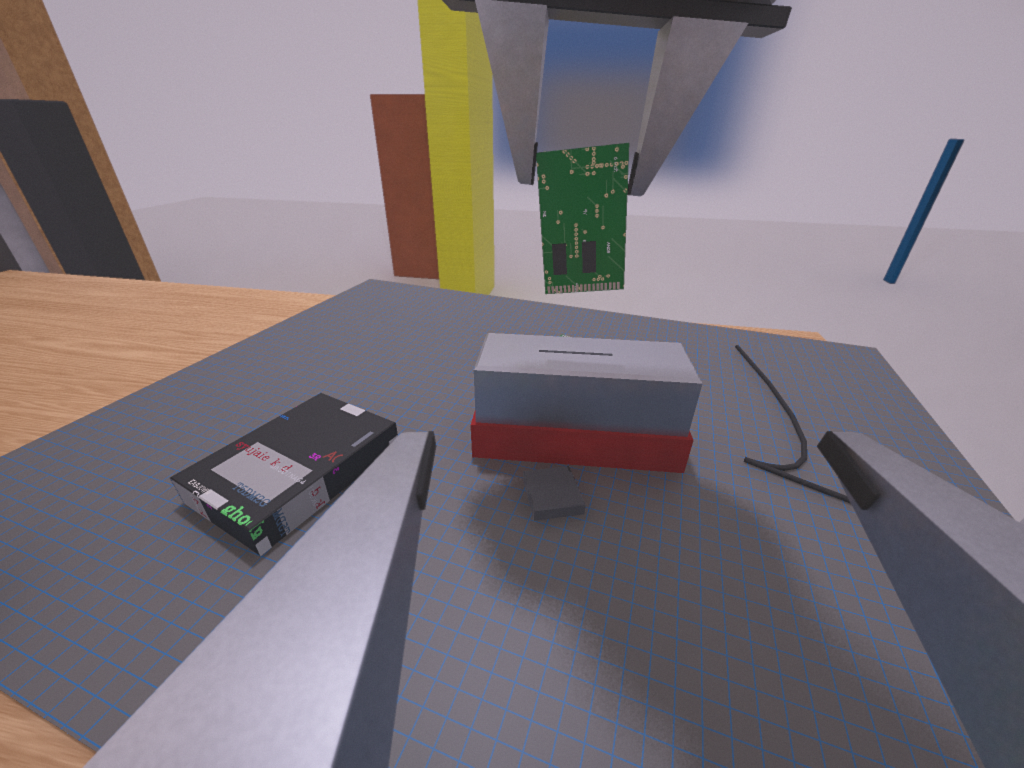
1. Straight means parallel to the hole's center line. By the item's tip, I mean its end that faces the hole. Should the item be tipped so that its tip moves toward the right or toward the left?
Its tip should move toward the left.
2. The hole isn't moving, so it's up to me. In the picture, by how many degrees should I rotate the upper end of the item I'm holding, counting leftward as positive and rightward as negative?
-6°
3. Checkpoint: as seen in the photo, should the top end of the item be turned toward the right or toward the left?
right
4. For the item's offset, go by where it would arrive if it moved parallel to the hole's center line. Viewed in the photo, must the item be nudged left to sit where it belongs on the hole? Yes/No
Yes
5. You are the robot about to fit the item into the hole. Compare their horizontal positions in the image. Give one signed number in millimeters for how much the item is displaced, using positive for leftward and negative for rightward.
-1 mm
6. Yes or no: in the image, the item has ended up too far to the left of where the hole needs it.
No
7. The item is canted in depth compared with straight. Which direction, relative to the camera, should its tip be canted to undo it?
Toward the camera
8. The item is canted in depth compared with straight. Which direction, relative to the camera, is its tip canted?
Away from the camera
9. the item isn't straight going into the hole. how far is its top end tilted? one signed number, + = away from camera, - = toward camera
-2°
